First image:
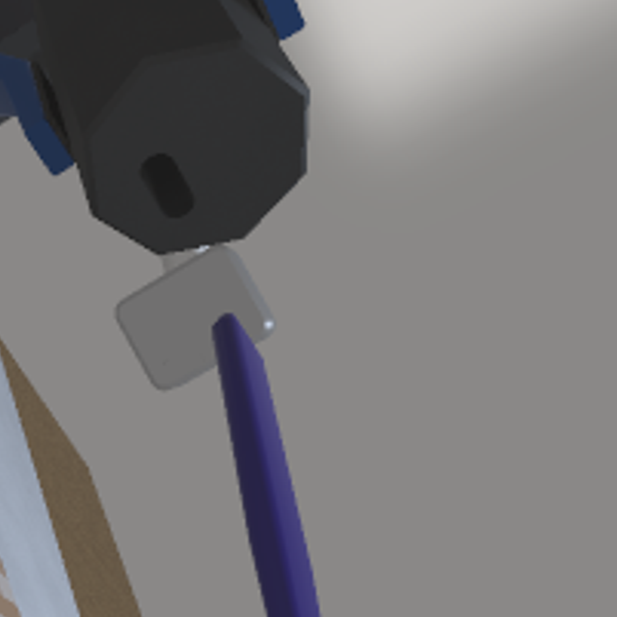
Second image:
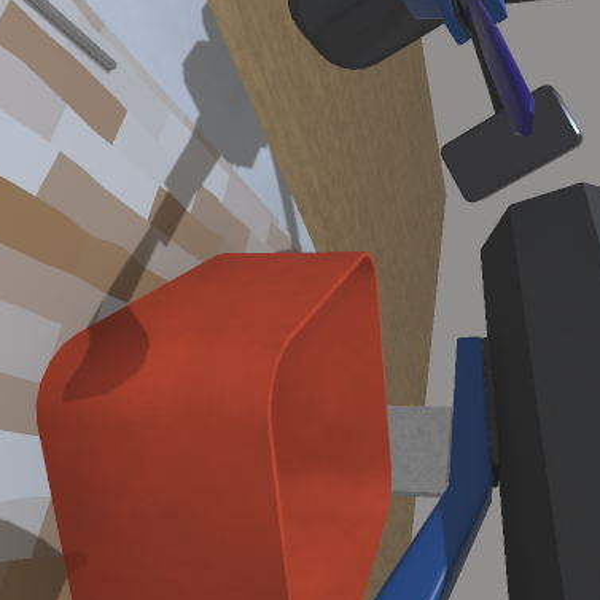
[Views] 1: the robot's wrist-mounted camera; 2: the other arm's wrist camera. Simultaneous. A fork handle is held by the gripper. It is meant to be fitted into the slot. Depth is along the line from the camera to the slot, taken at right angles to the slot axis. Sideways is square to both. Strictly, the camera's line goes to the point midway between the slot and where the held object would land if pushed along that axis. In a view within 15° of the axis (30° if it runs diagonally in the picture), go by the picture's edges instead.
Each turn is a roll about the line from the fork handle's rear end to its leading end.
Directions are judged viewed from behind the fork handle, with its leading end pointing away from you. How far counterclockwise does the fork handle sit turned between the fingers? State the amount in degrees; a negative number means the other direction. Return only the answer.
31.9
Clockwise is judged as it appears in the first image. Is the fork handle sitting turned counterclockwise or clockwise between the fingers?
Counterclockwise
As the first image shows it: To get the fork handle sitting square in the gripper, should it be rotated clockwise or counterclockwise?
Clockwise
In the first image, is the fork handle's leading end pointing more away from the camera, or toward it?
Away
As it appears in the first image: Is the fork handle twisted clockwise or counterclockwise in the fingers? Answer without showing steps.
Counterclockwise
